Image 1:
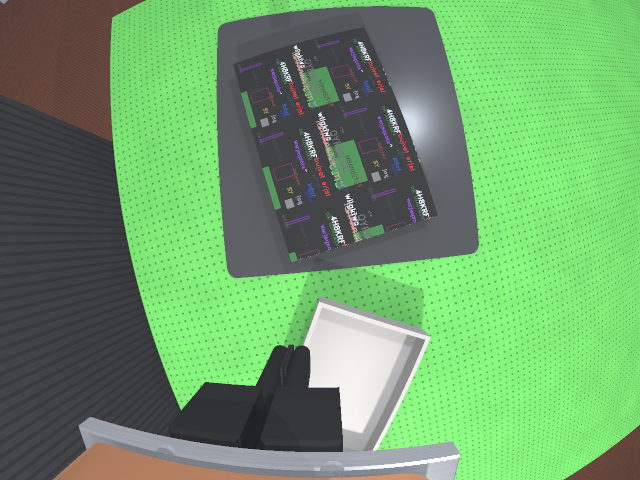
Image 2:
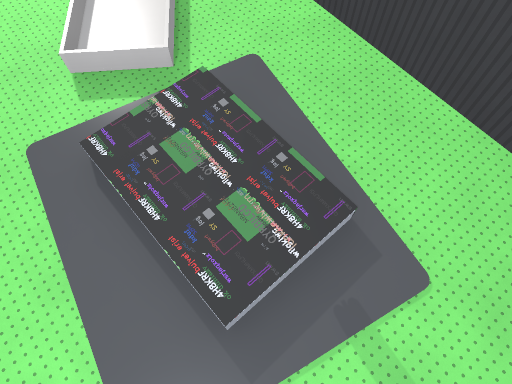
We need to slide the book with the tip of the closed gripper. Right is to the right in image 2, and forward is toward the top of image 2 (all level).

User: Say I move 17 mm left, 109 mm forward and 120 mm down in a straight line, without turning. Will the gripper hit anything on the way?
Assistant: No.
